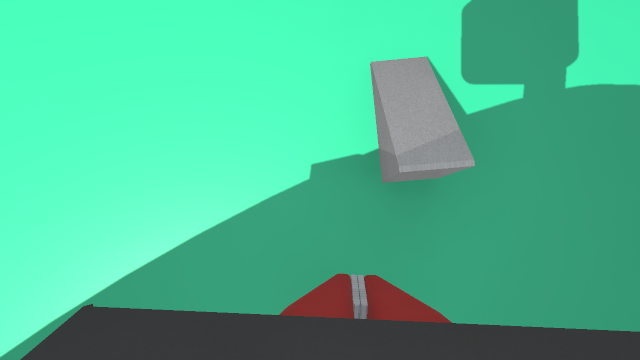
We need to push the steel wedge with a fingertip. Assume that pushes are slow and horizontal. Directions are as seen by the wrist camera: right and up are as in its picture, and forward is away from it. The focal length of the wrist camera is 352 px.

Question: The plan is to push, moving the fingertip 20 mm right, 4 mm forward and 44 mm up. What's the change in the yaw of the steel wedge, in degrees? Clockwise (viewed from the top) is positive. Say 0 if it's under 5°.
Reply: 0
